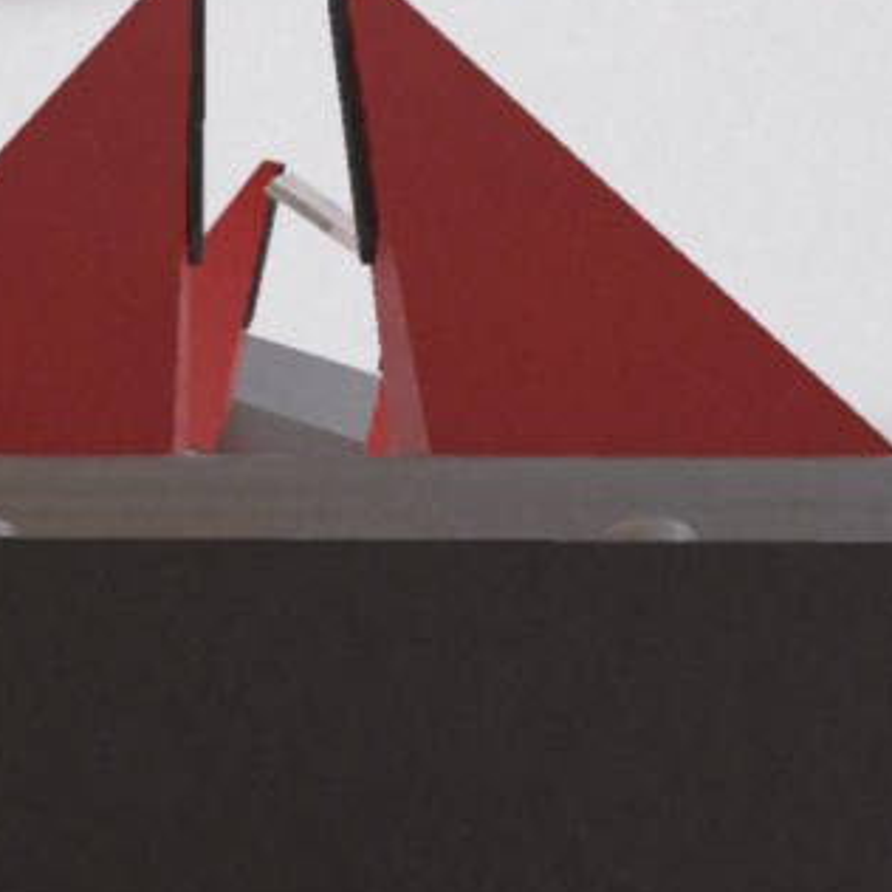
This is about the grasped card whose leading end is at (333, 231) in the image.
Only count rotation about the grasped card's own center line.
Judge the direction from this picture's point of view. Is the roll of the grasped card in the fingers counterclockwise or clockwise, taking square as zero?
clockwise
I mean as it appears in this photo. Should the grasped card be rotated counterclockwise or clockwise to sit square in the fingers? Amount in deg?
counterclockwise, 19.5°
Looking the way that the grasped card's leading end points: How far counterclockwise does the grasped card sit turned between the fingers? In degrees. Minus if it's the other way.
19.5
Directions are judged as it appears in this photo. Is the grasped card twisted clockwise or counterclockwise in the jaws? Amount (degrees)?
clockwise, 19.5°
